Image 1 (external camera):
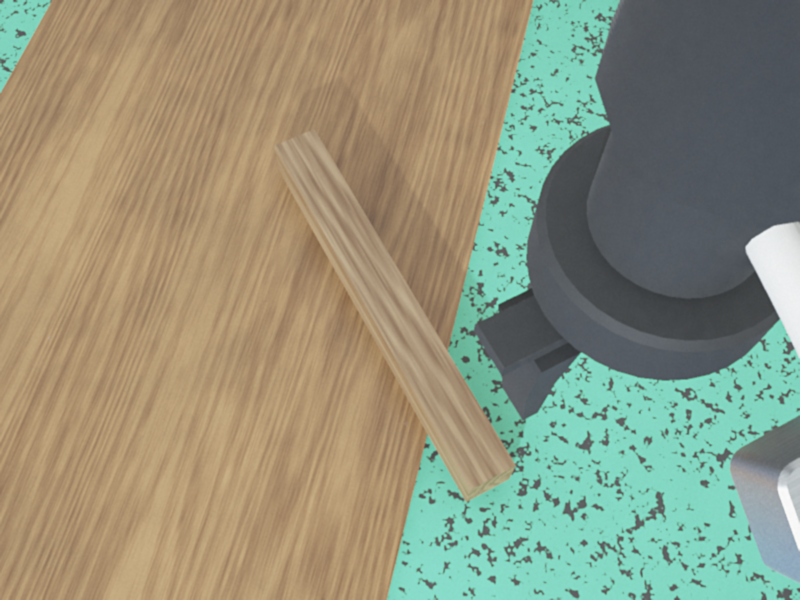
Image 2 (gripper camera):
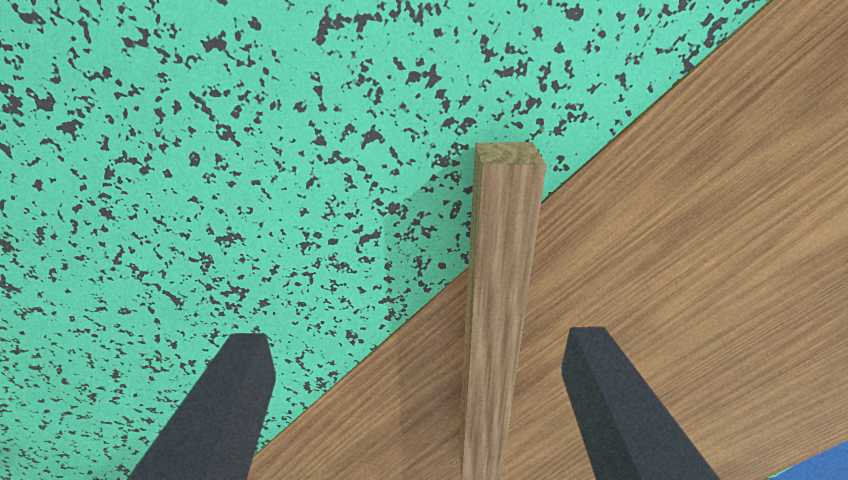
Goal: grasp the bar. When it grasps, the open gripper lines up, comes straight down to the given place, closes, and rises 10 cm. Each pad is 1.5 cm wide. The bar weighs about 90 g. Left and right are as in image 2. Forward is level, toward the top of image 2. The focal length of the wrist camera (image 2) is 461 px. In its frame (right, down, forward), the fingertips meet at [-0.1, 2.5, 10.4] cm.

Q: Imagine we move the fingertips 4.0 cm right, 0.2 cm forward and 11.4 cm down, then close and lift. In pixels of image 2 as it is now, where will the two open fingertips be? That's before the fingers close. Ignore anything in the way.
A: [431, 154] and [583, 152]

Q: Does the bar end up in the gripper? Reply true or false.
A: true

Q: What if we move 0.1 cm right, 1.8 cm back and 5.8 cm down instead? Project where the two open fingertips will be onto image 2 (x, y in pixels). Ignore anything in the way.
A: [327, 268] and [514, 265]

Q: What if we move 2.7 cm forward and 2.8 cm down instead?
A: [281, 190] and [551, 186]

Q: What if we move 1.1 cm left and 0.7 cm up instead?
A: [212, 377] and [523, 371]
